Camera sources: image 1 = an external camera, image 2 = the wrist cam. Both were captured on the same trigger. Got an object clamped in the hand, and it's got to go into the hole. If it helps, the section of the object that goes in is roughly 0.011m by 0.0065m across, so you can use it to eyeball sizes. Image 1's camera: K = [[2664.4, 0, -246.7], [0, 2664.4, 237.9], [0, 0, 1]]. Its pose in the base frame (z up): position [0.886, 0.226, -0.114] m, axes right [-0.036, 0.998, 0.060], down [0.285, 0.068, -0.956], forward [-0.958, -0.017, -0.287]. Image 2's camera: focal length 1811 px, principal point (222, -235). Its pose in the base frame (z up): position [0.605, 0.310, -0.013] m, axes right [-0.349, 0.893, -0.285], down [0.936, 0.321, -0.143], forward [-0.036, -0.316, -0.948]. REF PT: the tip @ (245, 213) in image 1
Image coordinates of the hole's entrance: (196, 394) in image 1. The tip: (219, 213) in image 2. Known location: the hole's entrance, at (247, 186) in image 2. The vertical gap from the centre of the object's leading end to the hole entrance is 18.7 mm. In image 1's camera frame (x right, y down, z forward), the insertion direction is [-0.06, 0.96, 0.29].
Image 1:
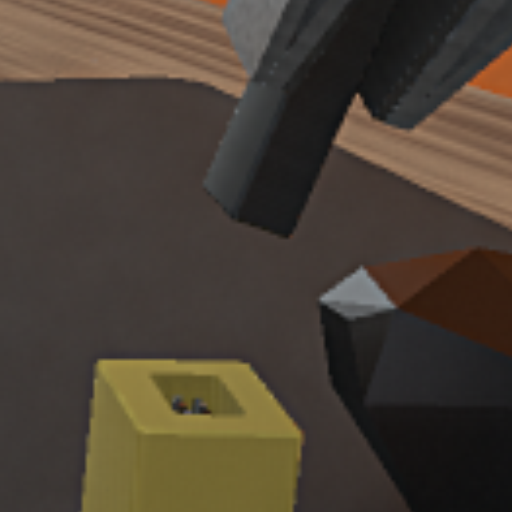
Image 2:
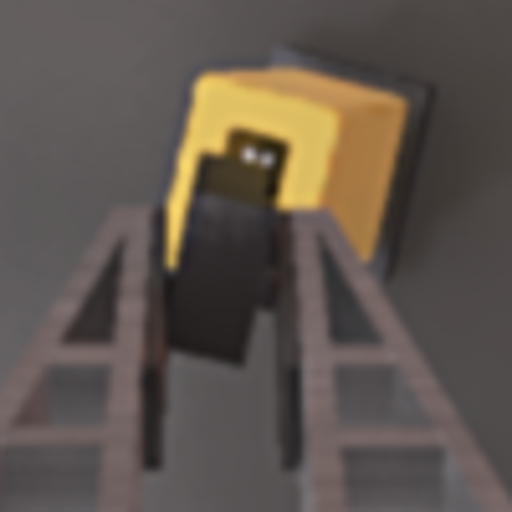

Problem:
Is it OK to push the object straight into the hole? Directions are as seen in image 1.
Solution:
Not yet. Swing the object's tail end 17° left and 4° toward the camera, pivoting on its tip. Move the object 2.6 mm left. Then slide it straight in.
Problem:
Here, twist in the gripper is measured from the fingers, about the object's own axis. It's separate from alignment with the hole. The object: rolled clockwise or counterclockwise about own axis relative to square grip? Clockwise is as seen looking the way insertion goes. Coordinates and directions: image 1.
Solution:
clockwise
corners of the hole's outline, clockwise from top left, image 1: (147, 372), (217, 374), (248, 416), (175, 414)
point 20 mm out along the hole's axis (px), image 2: (190, 203)
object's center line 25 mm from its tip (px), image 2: (218, 268)
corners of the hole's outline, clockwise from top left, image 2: (229, 123), (292, 141), (266, 251), (203, 231)
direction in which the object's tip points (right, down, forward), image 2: [0.00, 0.07, 1.00]
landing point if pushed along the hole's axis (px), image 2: (270, 196)
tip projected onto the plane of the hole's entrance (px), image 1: (223, 396)
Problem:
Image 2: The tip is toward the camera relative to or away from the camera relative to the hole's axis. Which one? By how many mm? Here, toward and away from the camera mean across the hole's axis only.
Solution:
toward, 2.0 mm
